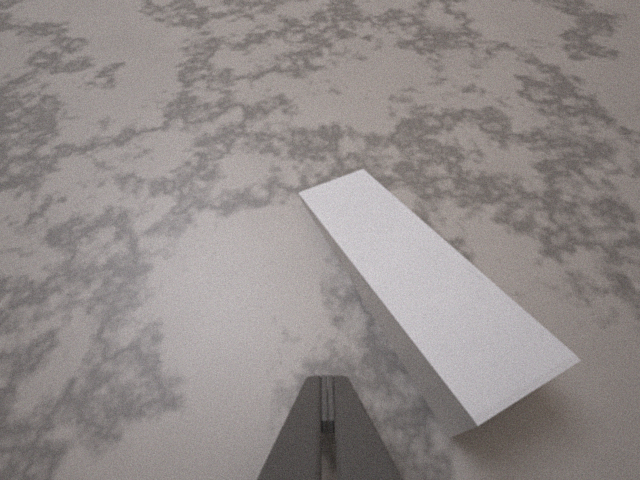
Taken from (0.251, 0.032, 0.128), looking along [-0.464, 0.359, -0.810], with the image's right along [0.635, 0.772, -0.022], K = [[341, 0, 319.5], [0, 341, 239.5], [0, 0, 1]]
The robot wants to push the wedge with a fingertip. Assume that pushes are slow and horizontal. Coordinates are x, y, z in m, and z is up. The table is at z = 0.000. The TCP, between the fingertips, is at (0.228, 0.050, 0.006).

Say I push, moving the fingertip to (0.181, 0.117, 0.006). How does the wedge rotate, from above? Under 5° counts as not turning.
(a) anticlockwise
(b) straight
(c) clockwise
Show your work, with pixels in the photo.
The push goes from (327, 380) to (371, 205).
In the photo, it goes mostly up.
The center of mass is at (421, 292). Projected to the push's height, it's at (419, 296).
The push's line passes left of the center of mass.
Pushing up, left of the center of mass, turns it clockwise.
Answer: c
